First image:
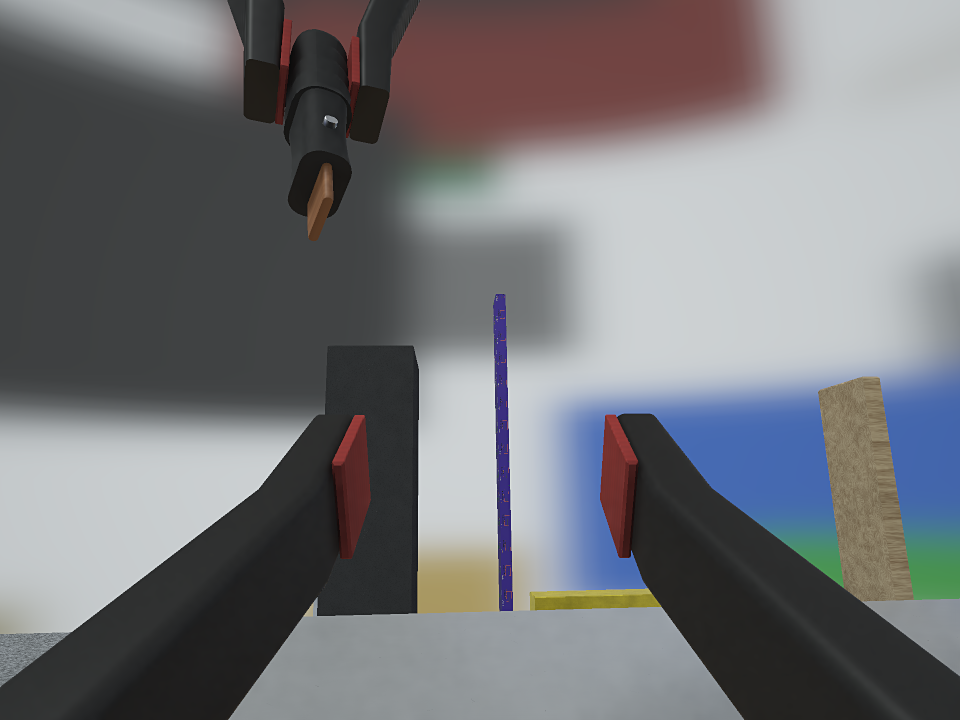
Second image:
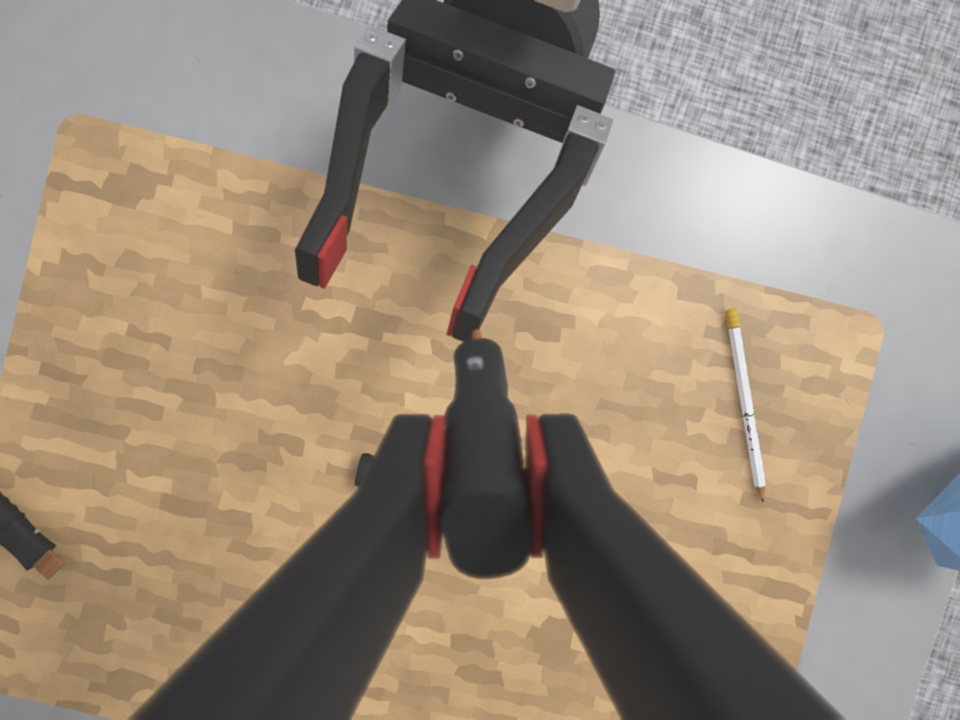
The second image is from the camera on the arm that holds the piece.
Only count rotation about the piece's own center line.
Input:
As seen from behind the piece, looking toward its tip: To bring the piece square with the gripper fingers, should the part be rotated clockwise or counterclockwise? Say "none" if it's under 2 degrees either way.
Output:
clockwise

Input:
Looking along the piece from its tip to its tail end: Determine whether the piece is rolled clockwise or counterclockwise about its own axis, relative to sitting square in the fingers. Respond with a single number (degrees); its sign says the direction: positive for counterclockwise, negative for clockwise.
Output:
-9

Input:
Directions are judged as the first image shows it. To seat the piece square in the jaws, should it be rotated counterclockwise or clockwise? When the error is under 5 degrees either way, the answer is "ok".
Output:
counterclockwise

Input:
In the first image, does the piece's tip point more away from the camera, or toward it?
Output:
toward

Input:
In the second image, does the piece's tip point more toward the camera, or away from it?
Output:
away

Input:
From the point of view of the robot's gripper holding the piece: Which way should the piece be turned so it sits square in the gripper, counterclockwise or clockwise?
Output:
clockwise
